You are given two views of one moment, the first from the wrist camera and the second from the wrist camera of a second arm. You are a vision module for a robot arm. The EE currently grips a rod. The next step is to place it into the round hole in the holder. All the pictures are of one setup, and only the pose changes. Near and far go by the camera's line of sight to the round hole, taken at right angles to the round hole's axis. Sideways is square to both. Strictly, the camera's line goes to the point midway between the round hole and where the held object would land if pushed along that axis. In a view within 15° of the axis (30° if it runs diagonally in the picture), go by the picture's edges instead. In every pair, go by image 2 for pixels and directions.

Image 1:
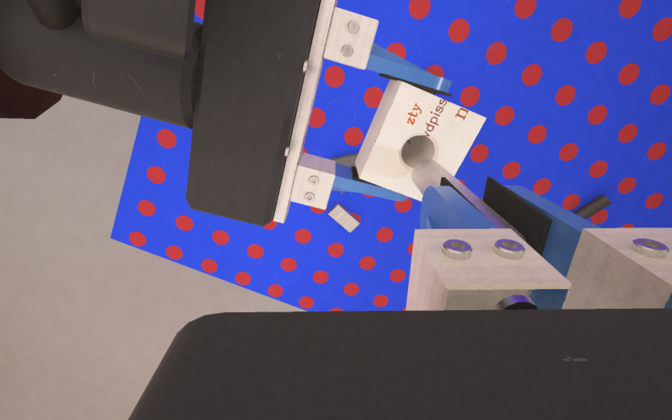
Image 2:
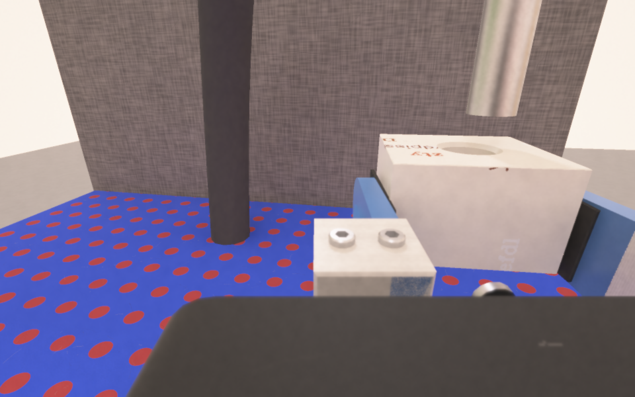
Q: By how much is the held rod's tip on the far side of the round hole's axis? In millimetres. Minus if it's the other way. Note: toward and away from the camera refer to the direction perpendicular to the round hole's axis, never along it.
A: 5.5
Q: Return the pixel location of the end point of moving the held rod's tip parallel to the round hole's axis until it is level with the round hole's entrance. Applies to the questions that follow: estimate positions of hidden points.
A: (483,145)

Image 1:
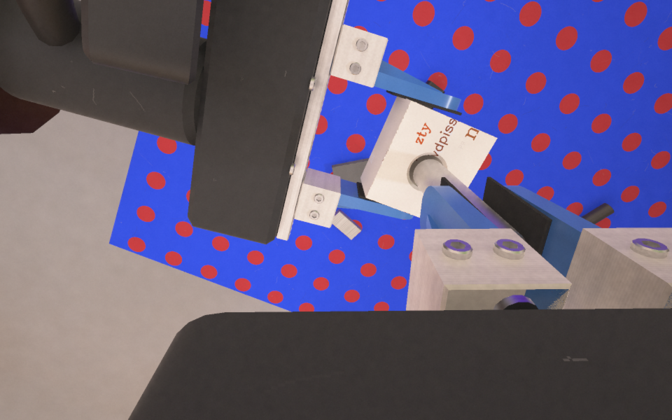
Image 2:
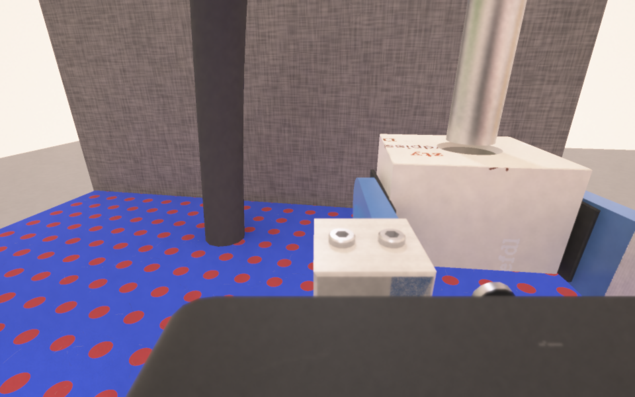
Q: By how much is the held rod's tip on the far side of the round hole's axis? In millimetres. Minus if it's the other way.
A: 0.0
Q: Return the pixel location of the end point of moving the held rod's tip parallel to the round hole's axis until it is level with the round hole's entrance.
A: (468,147)

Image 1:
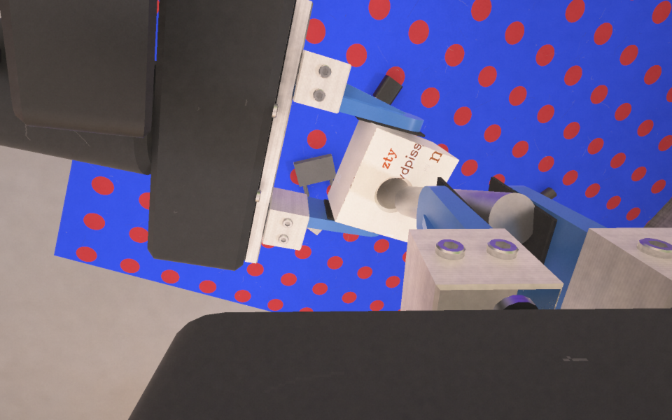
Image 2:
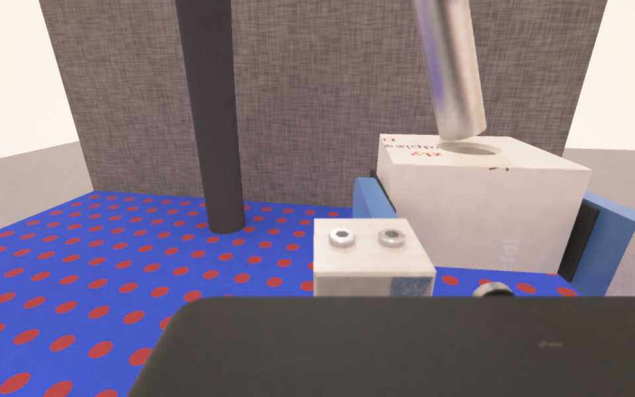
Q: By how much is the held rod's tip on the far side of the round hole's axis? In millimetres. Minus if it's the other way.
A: 4.9
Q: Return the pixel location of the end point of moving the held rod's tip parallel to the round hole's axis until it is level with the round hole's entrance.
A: (460,143)

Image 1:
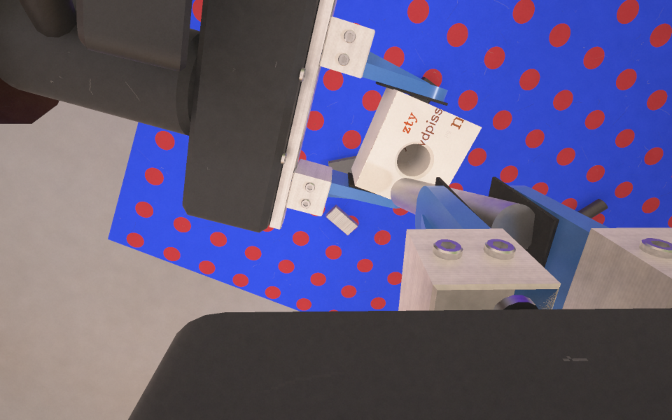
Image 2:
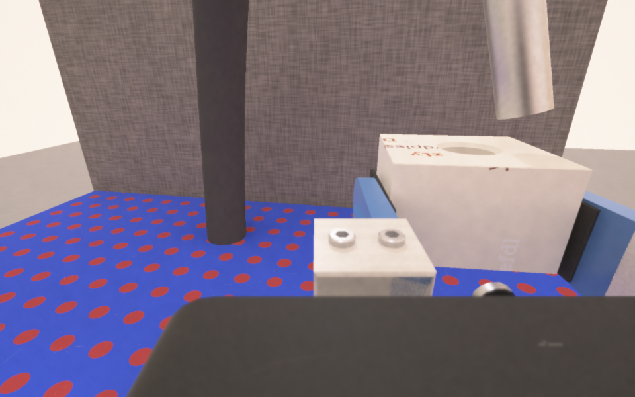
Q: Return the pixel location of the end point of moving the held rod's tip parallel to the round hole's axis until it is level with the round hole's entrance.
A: (515,149)

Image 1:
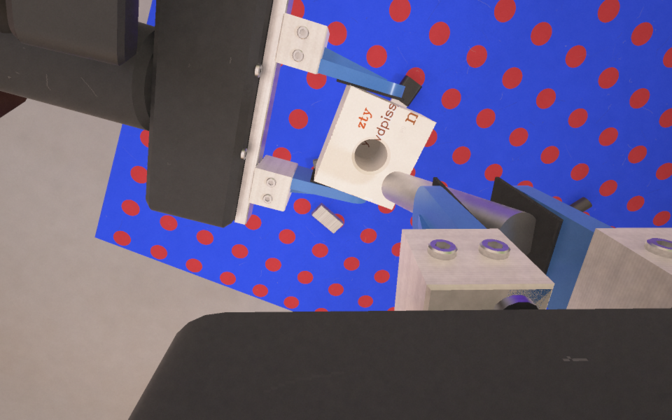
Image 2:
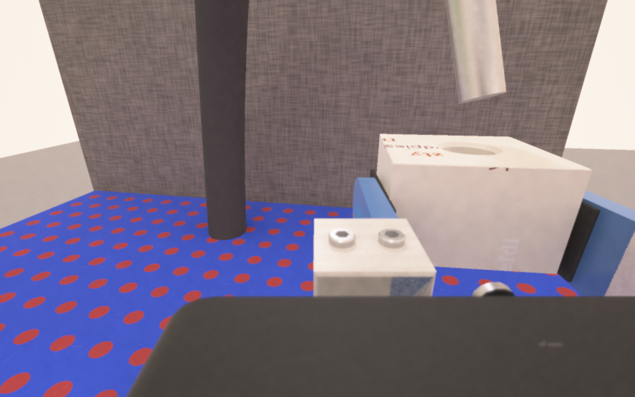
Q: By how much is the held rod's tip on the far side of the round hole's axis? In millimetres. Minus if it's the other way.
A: 12.2
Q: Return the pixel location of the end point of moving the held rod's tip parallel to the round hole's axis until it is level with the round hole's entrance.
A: (473,140)

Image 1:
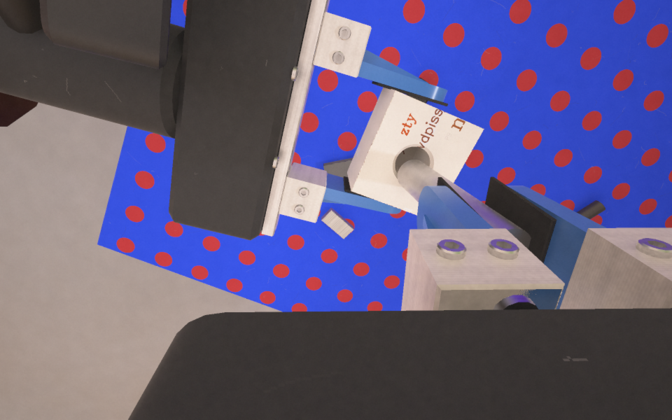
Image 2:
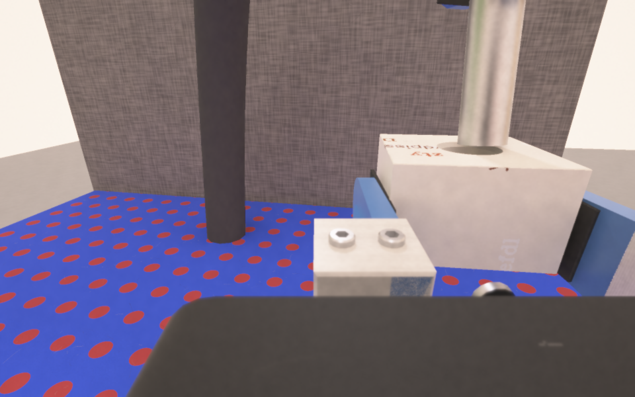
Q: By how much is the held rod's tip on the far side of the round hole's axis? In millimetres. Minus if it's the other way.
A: 2.2
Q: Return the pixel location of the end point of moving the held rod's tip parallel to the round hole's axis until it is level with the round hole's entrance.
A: (480,147)
